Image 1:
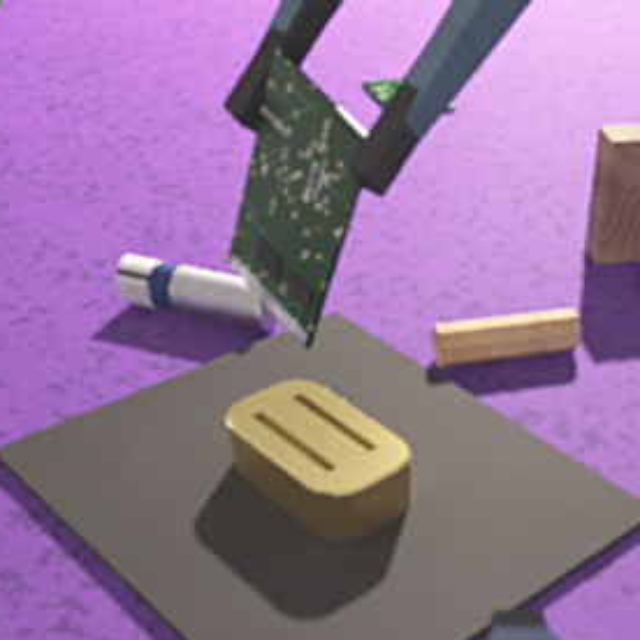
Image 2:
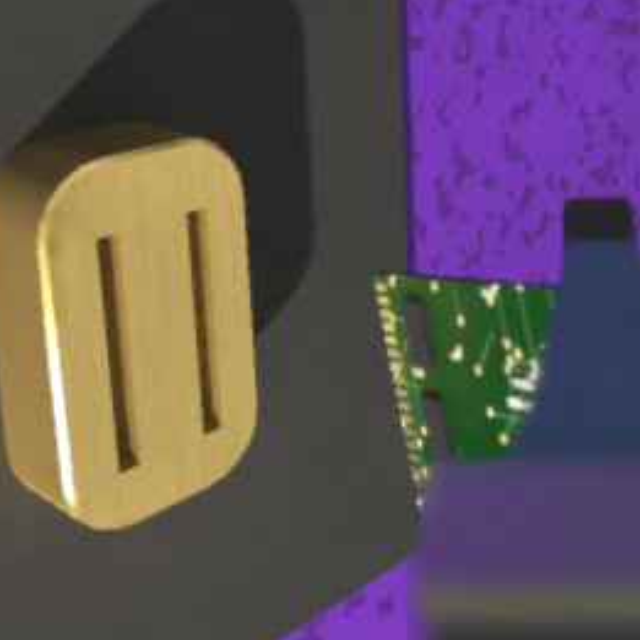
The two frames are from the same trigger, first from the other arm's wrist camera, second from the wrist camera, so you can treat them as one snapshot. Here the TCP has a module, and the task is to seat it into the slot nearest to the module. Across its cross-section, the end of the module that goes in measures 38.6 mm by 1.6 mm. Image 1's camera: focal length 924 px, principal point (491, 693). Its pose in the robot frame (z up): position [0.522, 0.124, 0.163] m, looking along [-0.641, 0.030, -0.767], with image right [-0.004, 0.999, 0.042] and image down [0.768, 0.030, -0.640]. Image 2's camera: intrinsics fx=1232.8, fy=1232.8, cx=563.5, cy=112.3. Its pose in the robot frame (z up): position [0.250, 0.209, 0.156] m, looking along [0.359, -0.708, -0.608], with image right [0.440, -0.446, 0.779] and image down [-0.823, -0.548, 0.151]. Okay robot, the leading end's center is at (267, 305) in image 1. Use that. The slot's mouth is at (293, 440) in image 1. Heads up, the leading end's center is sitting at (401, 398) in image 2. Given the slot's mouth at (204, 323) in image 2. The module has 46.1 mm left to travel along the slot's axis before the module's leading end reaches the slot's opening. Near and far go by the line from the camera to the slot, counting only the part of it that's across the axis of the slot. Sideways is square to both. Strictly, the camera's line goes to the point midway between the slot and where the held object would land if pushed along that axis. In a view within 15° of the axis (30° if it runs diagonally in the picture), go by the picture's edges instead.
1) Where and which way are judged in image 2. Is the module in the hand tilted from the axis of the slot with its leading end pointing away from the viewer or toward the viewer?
Away

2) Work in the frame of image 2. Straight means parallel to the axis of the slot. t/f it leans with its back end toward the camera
true

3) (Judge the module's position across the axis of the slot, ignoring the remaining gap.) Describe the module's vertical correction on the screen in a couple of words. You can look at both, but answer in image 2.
Move it down

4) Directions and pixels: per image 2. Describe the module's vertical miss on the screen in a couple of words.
Too far up

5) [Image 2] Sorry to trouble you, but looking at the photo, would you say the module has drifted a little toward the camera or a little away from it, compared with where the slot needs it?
away

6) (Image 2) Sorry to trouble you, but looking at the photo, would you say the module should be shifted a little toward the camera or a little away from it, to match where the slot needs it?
toward
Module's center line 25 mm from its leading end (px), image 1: (290, 222)
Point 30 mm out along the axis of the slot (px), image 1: (281, 355)
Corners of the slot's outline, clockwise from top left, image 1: (251, 415), (260, 411), (337, 467), (328, 472)
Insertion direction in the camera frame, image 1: [-0.04, 0.64, 0.77]
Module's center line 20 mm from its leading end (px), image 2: (467, 415)
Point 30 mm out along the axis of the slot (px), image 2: (320, 372)
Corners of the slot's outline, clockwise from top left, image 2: (186, 212), (205, 207), (222, 427), (203, 435)
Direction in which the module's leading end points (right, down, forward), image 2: [-0.56, 0.07, 0.82]
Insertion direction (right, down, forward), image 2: [-0.78, -0.15, 0.61]
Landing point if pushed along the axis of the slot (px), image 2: (214, 320)
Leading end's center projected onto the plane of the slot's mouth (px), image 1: (288, 443)

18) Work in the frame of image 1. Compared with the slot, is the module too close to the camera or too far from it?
Too close
